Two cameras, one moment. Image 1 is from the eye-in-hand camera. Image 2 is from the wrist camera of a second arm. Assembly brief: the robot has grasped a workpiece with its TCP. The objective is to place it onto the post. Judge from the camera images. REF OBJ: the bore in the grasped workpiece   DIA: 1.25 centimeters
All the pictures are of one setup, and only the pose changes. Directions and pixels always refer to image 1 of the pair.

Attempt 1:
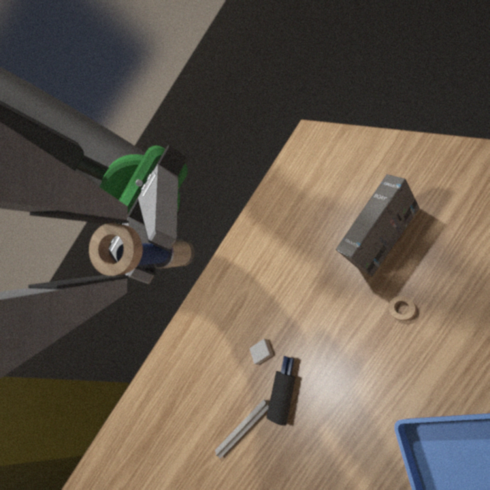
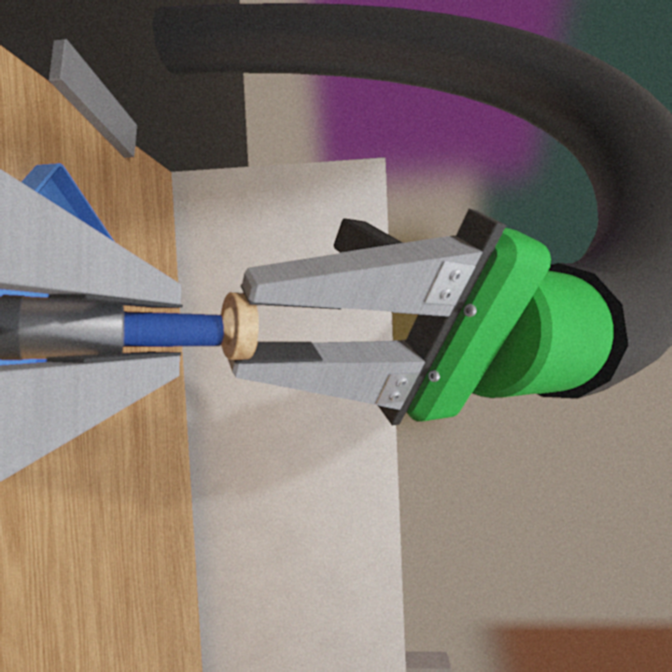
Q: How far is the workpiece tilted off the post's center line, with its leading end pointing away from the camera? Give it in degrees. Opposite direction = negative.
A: -0.3

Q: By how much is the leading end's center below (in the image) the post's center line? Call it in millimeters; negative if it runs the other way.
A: -2.4

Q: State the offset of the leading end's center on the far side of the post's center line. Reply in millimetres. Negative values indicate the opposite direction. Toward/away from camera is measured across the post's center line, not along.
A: +0.6
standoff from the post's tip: 2.2 mm

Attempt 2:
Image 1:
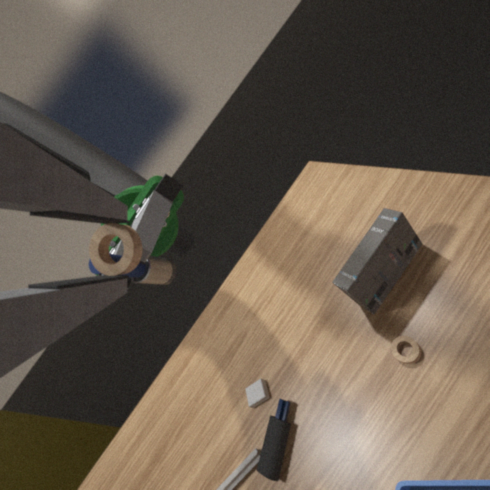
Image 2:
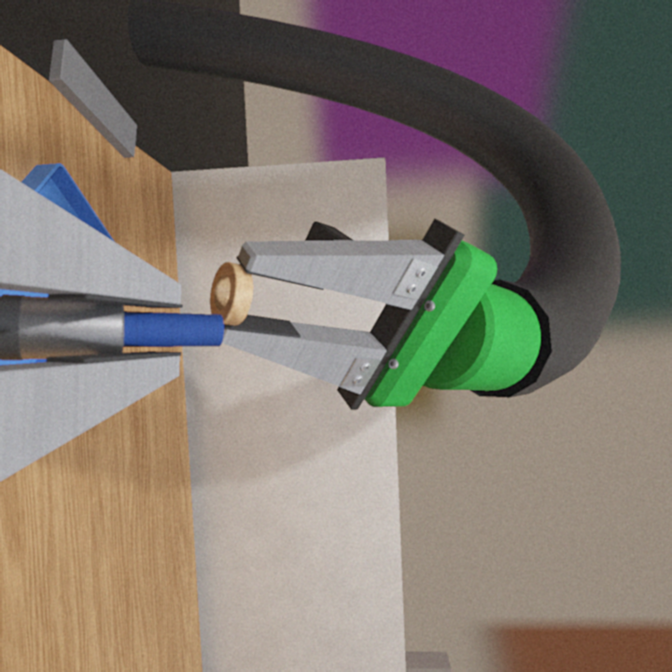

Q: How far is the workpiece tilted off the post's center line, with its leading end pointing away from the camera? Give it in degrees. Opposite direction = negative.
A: +5.0

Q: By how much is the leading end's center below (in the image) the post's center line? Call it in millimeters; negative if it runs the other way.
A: -7.5

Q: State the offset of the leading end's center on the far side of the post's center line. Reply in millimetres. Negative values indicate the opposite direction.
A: -14.5
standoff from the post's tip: 3.2 mm

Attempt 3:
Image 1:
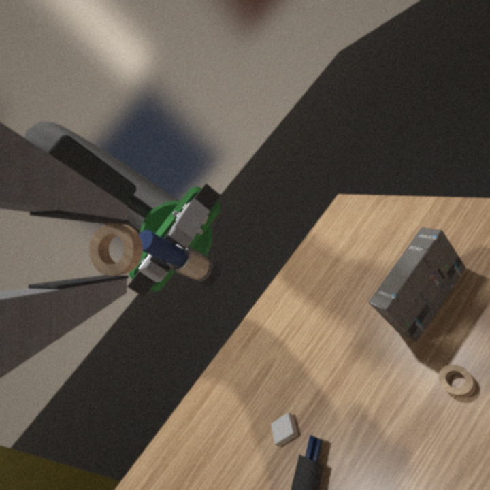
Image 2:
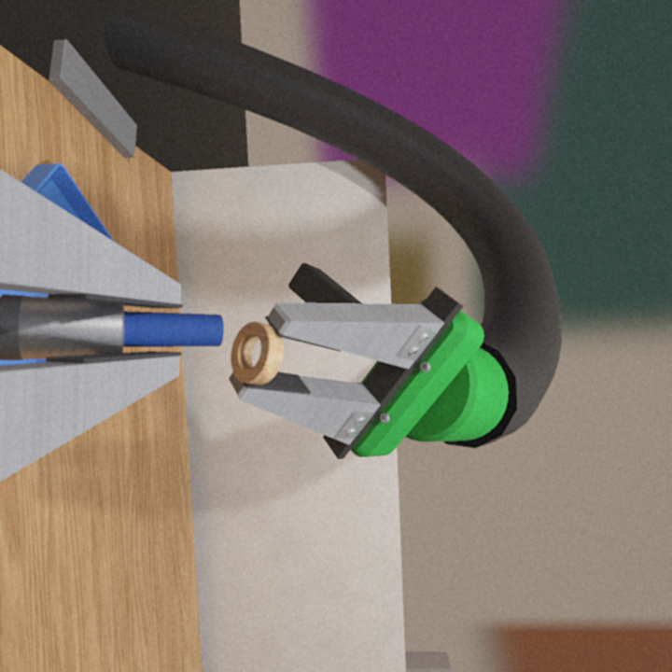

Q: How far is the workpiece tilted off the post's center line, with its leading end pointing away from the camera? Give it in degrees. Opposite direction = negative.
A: +14.5

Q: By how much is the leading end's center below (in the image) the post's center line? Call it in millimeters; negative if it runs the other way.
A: +7.9

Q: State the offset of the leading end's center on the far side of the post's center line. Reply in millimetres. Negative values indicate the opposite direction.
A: -2.6
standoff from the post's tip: 11.3 mm
